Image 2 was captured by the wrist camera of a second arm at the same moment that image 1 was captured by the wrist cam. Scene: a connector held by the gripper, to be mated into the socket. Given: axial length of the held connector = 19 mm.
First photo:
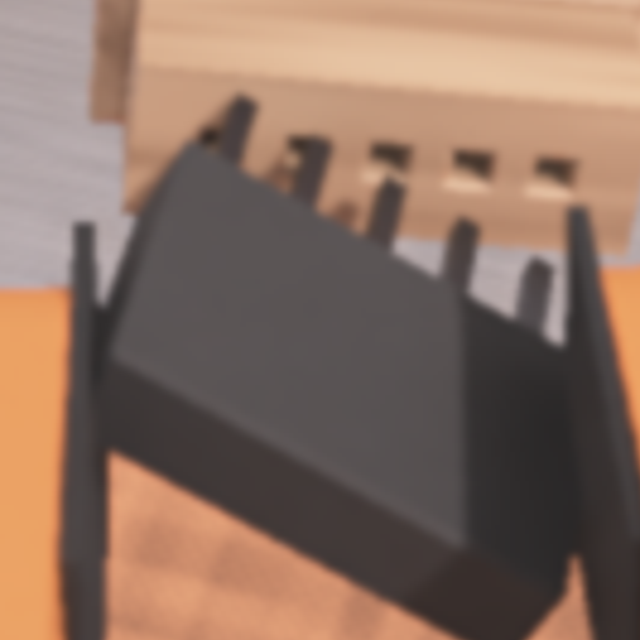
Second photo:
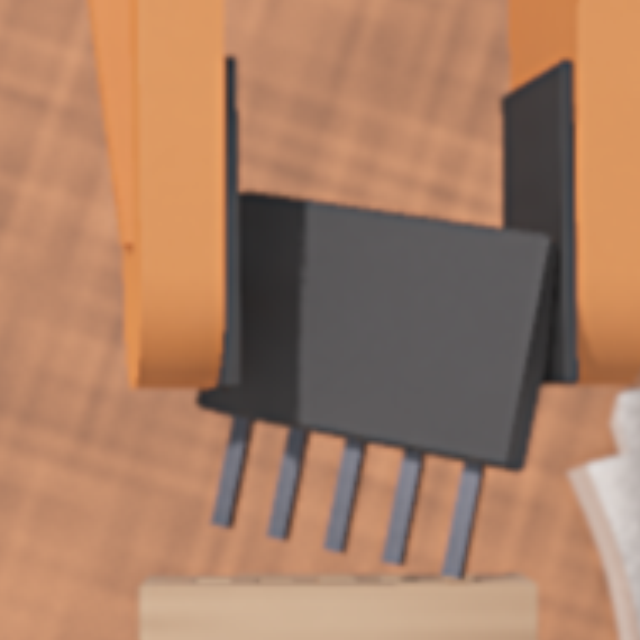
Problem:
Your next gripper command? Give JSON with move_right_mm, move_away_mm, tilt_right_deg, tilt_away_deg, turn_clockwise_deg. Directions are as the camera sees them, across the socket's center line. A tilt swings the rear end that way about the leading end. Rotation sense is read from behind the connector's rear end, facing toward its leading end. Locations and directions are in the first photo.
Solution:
{"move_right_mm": -0.1, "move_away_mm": -0.1, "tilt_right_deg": 12, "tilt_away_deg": 1, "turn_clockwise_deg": -21}

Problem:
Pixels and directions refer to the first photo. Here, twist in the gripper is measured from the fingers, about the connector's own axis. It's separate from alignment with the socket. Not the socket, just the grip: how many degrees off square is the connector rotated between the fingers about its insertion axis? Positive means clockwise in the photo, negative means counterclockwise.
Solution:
29°

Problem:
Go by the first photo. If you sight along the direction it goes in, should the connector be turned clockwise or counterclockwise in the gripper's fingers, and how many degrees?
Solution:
Counterclockwise, 29 degrees
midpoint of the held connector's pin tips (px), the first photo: x=391, y=187
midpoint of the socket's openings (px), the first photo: x=387, y=162
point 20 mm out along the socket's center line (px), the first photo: x=423, y=498
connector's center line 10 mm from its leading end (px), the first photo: x=353, y=344
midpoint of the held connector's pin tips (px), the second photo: x=334, y=551
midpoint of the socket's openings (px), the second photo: x=336, y=579
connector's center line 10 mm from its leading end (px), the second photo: x=369, y=377
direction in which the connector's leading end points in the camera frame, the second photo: [-0.20, 0.98, -0.06]
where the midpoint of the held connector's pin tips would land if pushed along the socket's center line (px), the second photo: x=334, y=579
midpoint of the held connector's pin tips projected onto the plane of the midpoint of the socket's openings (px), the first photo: x=389, y=164

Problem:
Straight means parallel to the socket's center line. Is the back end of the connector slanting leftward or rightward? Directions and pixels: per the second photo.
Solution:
It slants rightward.

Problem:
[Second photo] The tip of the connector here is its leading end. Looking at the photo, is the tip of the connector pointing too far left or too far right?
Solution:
It's pointing too far left.

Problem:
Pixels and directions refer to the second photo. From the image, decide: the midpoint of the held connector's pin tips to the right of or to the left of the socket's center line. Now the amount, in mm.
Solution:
0.1 mm left
